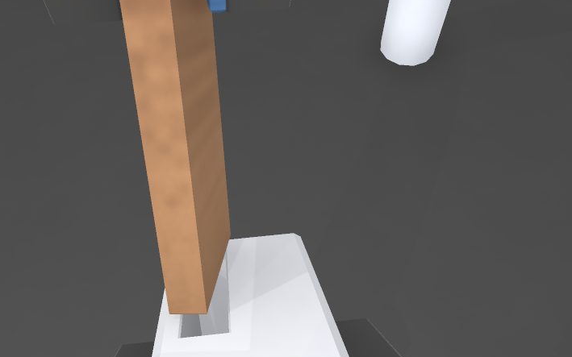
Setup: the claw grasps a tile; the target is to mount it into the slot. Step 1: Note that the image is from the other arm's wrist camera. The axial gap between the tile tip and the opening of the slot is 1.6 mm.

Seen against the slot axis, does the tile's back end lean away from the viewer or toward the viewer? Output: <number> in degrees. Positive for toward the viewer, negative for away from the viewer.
1

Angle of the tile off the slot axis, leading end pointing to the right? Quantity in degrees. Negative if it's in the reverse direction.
-1

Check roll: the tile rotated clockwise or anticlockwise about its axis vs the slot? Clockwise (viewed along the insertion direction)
Clockwise

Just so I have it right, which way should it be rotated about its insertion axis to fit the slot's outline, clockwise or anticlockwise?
Anticlockwise

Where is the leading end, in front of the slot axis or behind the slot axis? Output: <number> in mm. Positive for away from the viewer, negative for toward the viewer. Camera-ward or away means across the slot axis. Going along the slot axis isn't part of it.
2

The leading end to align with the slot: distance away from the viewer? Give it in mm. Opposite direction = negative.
-2
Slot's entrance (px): [206, 284]
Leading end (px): [204, 269]
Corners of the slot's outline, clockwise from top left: [189, 250], [225, 247], [228, 331], [179, 336]
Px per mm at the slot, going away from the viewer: 3.0
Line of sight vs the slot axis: 61 deg
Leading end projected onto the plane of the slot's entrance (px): [205, 278]
